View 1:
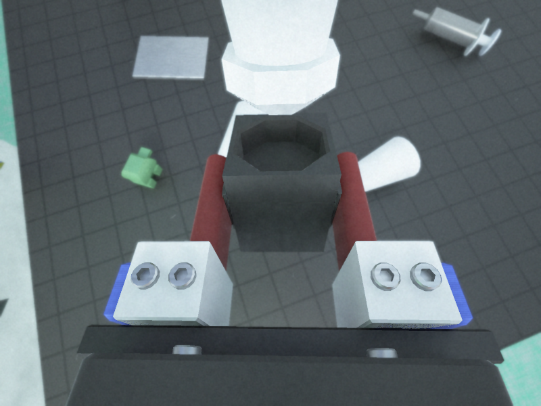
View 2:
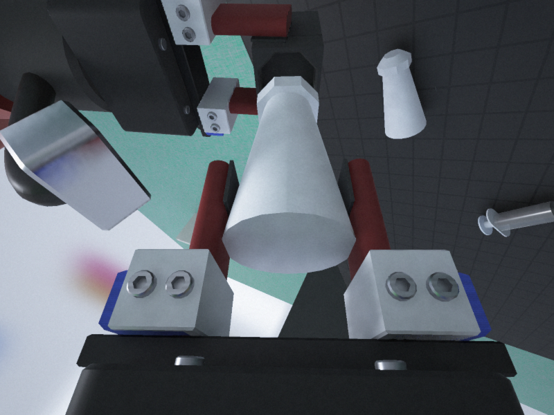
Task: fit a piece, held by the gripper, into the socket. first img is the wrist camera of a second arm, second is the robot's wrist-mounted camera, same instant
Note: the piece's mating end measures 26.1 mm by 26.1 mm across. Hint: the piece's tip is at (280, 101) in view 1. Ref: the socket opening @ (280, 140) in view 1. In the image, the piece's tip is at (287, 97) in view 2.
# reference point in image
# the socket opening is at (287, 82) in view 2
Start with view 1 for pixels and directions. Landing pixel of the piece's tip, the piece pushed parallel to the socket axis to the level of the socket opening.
(280, 140)

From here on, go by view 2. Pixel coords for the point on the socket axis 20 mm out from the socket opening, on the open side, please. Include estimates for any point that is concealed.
(287, 106)

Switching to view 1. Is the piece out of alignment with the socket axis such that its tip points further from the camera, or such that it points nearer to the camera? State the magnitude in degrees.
0°

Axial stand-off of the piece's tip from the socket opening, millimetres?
12.5 mm

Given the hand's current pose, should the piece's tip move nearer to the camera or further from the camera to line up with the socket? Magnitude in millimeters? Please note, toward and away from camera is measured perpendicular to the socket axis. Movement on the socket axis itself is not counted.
0.0 mm

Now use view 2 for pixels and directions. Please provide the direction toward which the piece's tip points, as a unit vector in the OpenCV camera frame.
[0.02, -0.82, 0.57]

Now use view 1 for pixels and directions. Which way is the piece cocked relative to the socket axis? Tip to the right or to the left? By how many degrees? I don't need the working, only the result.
0°

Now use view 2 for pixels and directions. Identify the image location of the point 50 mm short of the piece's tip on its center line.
(288, 178)

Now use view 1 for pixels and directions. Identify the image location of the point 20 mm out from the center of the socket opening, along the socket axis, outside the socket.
(280, 72)

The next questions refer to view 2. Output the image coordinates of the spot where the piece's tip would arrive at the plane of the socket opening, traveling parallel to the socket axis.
(287, 82)

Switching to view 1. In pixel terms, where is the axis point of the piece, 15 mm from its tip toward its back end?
(280, 38)
